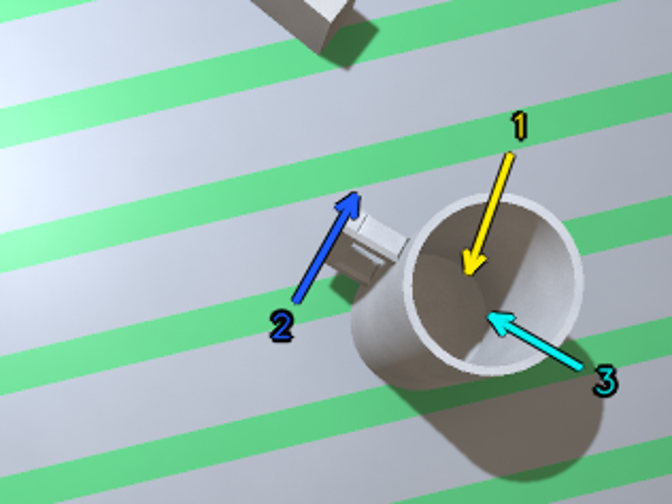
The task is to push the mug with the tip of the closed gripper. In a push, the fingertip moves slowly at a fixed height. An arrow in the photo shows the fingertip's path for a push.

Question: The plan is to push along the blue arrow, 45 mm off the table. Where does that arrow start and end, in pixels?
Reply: From [296, 300] to [354, 197]

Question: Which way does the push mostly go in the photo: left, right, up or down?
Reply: up

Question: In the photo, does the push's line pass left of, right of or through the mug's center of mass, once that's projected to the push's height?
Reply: Left of it

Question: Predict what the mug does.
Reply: It slides, and turns clockwise by about 30° (seen from above).
